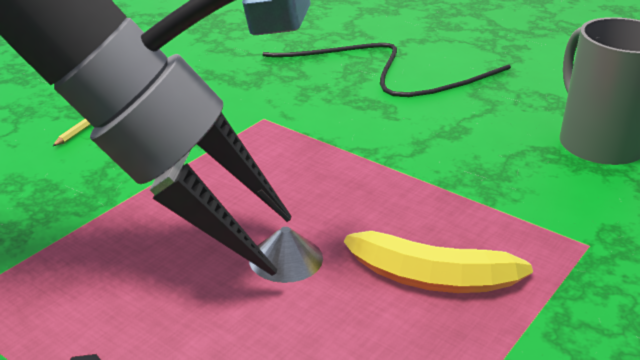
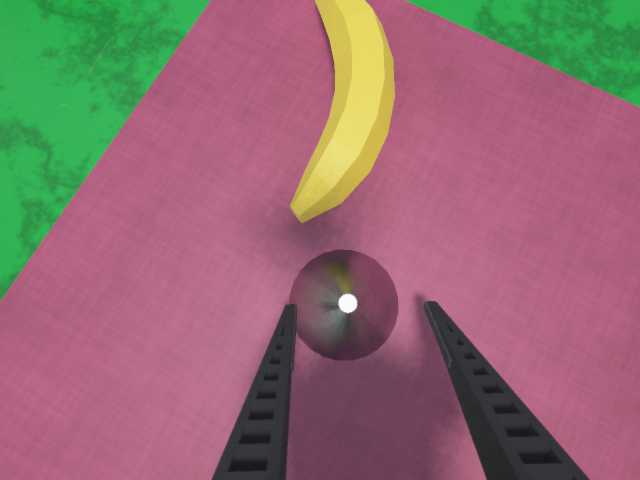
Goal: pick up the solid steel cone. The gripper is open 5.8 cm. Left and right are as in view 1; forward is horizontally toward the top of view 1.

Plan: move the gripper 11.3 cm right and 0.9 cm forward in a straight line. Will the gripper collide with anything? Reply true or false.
true
